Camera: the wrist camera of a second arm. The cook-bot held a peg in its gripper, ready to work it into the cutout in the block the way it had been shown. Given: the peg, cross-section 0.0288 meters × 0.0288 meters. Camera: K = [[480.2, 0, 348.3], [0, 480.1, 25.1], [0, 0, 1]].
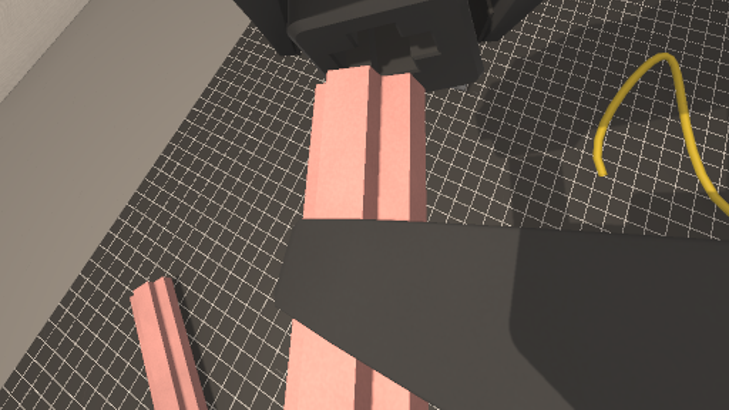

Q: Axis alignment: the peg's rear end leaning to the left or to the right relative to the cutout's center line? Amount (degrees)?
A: Left, 7°

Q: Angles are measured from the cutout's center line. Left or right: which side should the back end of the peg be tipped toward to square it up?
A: Right

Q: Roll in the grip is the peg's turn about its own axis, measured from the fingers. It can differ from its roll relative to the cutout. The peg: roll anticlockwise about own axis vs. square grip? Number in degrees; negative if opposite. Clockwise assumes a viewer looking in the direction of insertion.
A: 6

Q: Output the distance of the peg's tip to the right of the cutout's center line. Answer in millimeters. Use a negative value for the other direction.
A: -5.6

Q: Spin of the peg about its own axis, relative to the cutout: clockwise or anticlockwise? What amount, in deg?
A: Anticlockwise, 7°

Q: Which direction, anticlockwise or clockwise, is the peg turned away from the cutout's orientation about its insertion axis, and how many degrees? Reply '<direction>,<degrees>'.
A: anticlockwise,7

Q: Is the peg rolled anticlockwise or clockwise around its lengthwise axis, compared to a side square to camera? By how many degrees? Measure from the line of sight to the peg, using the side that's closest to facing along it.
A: Anticlockwise, 25°

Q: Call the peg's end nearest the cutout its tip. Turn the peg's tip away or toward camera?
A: away

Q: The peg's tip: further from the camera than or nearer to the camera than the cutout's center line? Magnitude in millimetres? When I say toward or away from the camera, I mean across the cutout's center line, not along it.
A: Further, 2.0 mm

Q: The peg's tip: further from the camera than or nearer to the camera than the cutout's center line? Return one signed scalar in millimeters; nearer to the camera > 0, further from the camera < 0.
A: -2.0

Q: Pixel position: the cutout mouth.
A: (385, 54)

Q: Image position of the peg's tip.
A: (370, 86)

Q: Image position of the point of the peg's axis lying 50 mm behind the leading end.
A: (361, 282)

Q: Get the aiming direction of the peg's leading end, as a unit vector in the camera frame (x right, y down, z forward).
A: [0.06, -0.88, 0.46]

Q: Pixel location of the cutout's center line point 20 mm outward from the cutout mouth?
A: (393, 117)

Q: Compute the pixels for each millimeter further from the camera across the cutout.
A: 1.7

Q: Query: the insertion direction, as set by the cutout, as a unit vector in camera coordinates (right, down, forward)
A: [-0.06, -0.83, 0.55]
